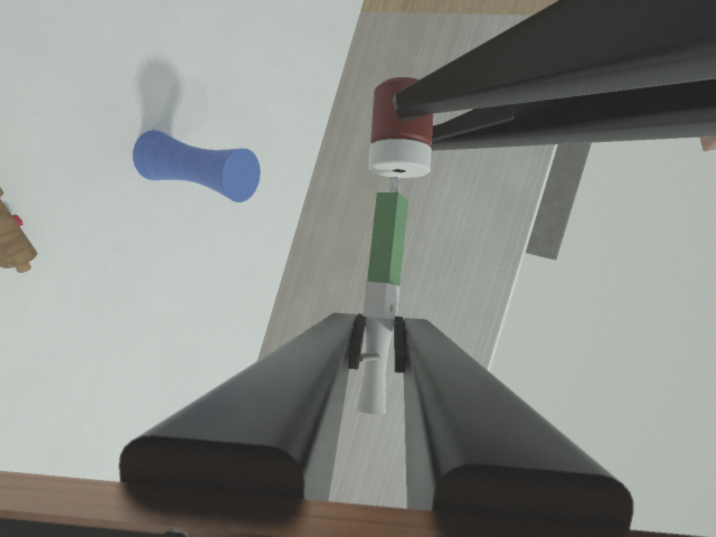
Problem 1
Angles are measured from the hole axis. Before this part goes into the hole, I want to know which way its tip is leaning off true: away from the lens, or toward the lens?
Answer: Away from the lens
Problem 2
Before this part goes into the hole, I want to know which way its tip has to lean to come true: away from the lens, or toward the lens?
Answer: Toward the lens
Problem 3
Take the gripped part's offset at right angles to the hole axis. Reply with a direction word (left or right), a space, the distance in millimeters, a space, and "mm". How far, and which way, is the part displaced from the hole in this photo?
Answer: left 1.0 mm
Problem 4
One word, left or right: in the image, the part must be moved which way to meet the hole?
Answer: right
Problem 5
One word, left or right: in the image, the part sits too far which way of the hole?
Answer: left
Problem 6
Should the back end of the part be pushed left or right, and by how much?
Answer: Right, 2°
